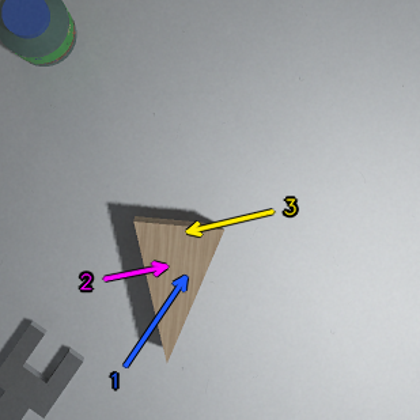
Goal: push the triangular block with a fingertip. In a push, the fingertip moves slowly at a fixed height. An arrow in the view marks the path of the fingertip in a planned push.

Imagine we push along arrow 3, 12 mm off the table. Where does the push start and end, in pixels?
From (272, 211) to (188, 231)

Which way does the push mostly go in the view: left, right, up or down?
left

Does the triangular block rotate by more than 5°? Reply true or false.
true
